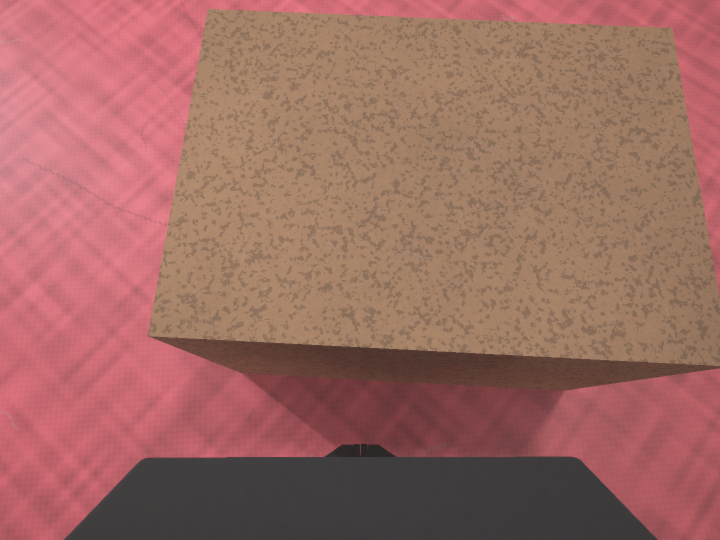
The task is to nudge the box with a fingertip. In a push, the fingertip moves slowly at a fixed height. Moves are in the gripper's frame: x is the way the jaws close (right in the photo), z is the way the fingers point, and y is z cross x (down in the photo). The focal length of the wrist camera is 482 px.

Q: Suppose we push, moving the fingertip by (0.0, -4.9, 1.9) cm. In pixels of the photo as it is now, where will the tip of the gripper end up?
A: (361, 285)

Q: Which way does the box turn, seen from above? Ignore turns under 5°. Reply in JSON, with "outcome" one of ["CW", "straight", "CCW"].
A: {"outcome": "CW"}
